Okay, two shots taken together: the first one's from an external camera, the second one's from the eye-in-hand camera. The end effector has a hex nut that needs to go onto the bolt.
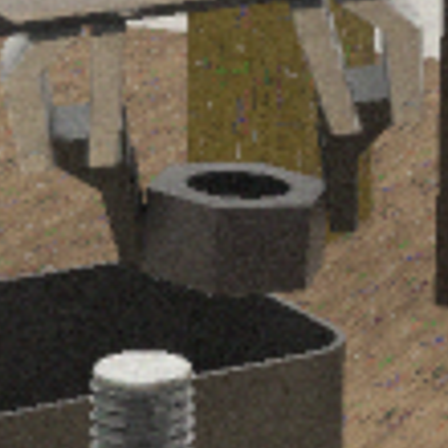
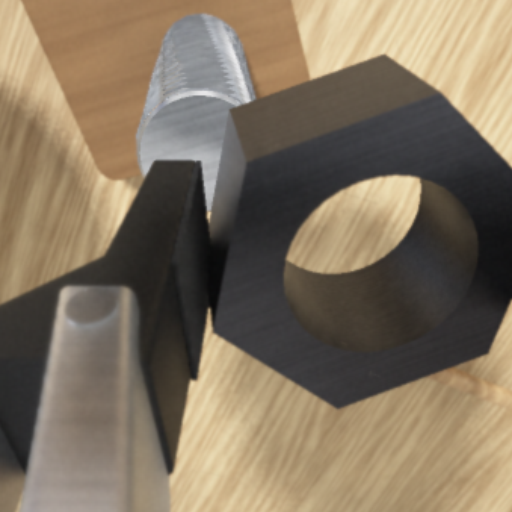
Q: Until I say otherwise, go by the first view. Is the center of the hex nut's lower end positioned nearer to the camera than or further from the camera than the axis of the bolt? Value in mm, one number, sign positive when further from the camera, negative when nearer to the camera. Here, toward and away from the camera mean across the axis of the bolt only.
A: 0.5

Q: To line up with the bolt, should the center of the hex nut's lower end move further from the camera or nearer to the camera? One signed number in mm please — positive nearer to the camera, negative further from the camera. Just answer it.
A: 0.5

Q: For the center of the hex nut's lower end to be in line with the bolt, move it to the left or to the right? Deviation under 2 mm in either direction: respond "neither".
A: left

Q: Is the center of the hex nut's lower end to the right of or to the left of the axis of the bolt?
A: right

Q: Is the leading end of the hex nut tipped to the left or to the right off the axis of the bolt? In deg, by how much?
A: left, 3 degrees

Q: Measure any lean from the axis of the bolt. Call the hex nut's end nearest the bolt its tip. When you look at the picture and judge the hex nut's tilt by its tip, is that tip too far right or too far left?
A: The tip is too far left.

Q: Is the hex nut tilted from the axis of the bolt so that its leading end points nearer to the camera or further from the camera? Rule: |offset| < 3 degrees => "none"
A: none
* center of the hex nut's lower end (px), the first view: (233, 269)
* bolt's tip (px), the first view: (142, 366)
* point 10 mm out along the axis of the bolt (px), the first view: (142, 325)
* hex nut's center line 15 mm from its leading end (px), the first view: (237, 207)
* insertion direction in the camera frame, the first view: [-0.03, 0.98, 0.20]
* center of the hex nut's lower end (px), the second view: (342, 202)
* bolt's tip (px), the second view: (202, 155)
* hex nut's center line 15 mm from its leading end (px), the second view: (370, 249)
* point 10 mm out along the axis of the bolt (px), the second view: (202, 177)
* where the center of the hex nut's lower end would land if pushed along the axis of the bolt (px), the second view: (317, 148)
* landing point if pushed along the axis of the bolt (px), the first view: (232, 365)
